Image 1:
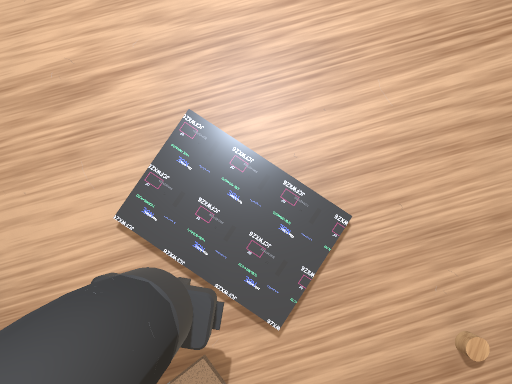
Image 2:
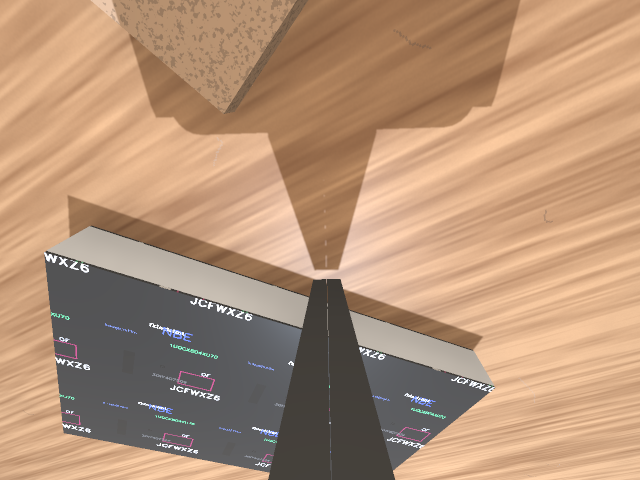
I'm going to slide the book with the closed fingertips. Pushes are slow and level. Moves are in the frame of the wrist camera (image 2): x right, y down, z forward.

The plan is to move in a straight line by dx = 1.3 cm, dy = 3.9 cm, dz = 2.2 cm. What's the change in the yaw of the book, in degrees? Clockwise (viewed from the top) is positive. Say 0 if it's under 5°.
15

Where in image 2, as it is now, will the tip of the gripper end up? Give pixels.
(352, 359)

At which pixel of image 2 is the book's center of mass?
(264, 392)

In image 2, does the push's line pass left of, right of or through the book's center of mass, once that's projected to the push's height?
Right of it
